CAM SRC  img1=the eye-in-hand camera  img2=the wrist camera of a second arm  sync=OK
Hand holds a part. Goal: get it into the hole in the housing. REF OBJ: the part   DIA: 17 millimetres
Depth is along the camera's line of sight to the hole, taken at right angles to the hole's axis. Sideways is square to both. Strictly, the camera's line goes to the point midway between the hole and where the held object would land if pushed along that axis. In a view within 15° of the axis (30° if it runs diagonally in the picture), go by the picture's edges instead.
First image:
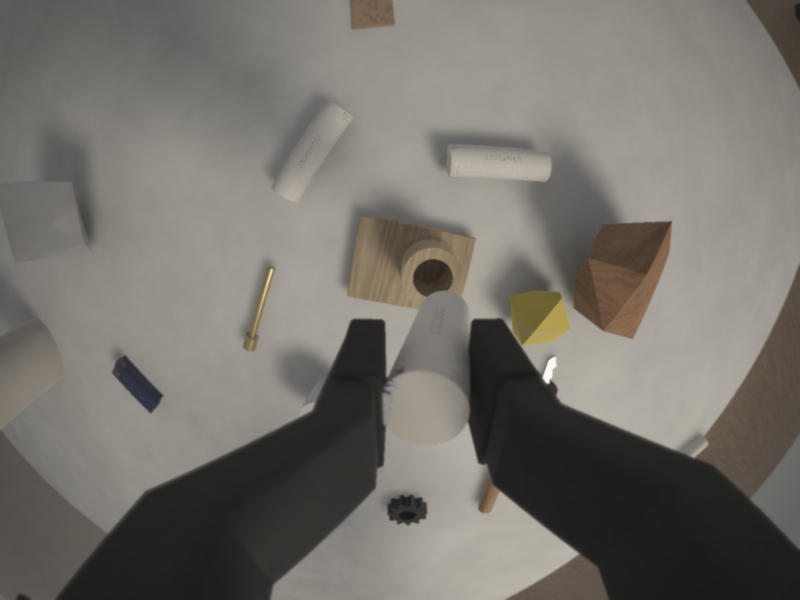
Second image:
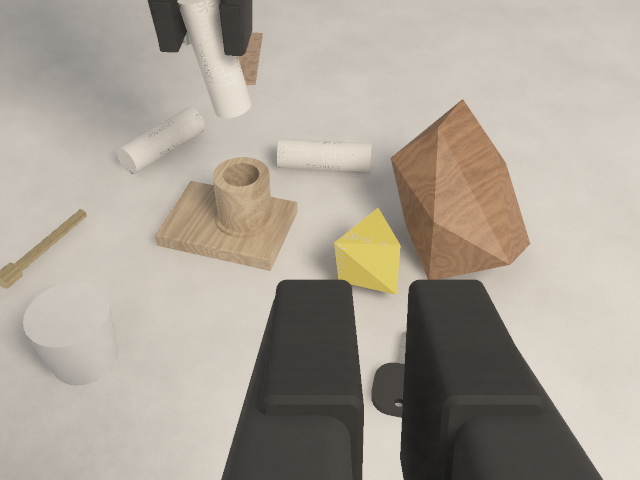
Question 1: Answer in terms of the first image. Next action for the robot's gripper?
Swing the part's tail end 10° right and 6° to the far side, pivoting on its leading end. Move the part 1 mm right and 2 mm to the near side. Then slide it straight in.
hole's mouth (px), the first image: (433, 278)
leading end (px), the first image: (444, 315)
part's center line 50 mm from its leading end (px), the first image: (425, 401)
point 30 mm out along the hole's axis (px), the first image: (441, 300)
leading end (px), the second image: (233, 107)
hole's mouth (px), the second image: (241, 174)
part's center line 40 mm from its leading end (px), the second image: (206, 25)
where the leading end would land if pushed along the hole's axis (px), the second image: (240, 176)
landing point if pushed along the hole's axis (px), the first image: (432, 282)
